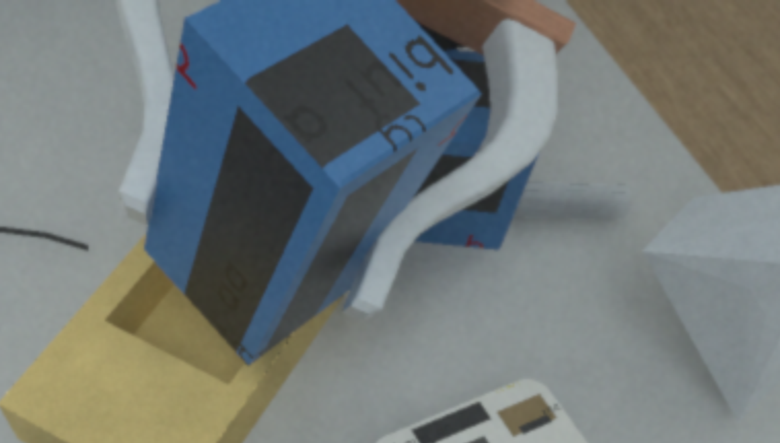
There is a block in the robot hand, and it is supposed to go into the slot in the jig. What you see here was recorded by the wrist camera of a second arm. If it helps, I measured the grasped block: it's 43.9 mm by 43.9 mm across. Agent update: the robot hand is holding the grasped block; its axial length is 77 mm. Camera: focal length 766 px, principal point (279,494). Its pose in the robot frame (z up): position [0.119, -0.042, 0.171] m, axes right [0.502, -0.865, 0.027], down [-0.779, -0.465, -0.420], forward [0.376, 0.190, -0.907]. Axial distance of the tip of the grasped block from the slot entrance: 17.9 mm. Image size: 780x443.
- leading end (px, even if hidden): (251,270)
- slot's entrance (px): (205,301)
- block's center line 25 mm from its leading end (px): (273,217)
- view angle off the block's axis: 36°
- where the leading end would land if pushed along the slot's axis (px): (251,310)
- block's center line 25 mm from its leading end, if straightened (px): (250,204)
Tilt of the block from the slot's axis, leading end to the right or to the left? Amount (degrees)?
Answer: left, 13°
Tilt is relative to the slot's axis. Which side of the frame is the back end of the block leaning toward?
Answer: Right
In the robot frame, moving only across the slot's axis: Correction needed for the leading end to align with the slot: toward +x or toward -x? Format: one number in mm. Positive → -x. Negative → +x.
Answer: 4.5
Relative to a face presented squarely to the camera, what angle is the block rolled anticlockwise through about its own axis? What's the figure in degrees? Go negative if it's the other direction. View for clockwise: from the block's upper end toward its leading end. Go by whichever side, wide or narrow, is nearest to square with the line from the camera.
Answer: -28
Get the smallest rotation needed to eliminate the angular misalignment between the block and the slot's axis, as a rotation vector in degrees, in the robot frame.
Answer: [-16, -1, 0]
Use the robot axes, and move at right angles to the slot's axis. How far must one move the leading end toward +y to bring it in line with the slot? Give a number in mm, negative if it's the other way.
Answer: 14.2
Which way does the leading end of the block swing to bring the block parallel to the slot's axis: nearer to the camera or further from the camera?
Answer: nearer
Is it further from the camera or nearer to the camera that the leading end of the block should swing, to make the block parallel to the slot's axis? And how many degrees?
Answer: nearer, 9°
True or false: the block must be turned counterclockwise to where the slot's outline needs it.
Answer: True
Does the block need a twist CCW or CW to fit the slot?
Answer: It needs a 15° twist CCW.
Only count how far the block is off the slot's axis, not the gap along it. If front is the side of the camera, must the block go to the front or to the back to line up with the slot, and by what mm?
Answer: To the back, 4.3 mm.
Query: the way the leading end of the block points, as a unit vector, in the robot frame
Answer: [-0.01, 0.27, -0.96]
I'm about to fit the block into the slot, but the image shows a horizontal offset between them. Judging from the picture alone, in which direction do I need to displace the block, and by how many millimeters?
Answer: Left, 14.2 mm.
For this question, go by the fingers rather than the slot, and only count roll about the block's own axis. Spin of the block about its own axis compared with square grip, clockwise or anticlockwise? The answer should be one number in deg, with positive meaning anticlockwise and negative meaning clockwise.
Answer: -29
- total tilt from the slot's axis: 16°
